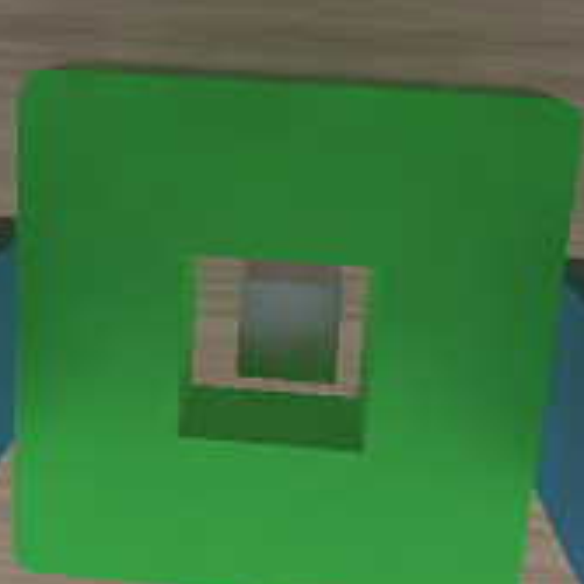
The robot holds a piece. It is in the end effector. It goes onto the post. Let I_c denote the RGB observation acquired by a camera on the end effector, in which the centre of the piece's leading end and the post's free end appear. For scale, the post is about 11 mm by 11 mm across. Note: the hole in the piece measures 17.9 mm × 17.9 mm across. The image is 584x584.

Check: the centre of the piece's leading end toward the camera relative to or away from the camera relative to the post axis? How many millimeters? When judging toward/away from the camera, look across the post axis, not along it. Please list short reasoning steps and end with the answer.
Leading end at [279, 311], post at [288, 332]
Gap along the axis ≈ 2.3 mm
Pushed straight on, it lands at [280, 305]
Its miss has a component of 26.6 px toward the camera
Scale that way ≈ 8.86 px/mm
Offset = 26.6 / 8.86 = 3.0 mm
Final answer: Toward, 3.0 mm
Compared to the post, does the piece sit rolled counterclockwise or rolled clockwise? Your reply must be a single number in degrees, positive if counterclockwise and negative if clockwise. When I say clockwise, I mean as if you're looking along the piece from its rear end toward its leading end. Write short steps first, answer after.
Across its leading end, its midline runs from [50, 293] to [517, 329]
Matched to the post, that would run from [50, 293] to [517, 329]
So it's rolled about 0°
Final answer: 0
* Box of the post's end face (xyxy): [235, 280, 343, 384]
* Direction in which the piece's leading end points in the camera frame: [0.11, -0.26, 0.96]
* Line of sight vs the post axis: 16°
